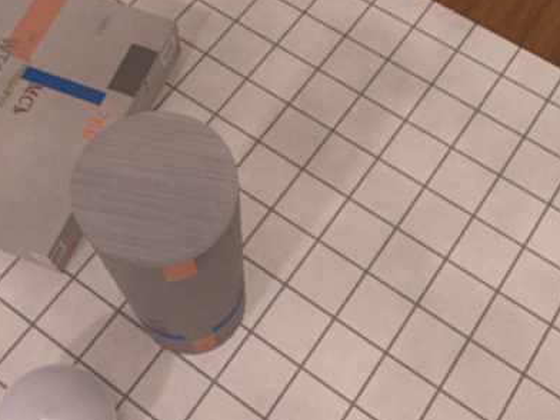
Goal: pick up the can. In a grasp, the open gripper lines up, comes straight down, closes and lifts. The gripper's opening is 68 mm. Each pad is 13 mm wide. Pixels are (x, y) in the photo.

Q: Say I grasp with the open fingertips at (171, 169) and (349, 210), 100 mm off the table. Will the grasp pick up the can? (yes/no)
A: no
